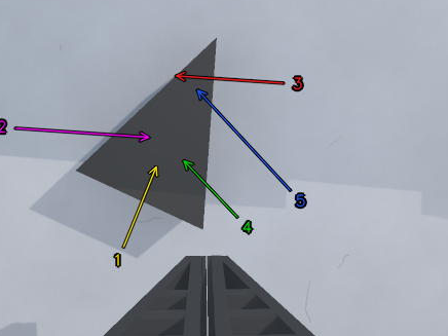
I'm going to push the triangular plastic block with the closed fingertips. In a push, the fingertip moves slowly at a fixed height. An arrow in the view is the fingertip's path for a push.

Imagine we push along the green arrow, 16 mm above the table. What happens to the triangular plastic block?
It slides, and turns clockwise by about 20° (seen from above).
